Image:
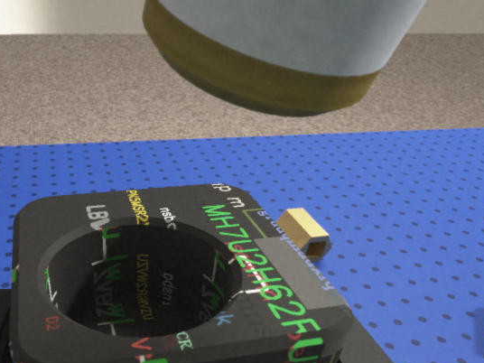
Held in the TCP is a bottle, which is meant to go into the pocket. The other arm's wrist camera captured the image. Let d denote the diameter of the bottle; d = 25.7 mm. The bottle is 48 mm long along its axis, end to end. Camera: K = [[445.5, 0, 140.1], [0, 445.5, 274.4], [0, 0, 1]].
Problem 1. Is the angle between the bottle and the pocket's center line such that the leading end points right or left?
Left
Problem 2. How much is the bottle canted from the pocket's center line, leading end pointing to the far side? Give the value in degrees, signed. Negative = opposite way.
13
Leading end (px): (249, 61)
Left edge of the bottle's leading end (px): (156, 35)
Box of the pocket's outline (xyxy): [44, 219, 235, 331]
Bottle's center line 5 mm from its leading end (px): (268, 14)
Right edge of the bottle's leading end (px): (338, 86)
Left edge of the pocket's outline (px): (48, 258)
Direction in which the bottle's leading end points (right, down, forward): [-0.21, 0.62, 0.76]
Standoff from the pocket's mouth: 28.7 mm
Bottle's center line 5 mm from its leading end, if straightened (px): (256, 10)
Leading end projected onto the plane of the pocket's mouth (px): (218, 267)
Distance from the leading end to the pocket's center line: 12.0 mm
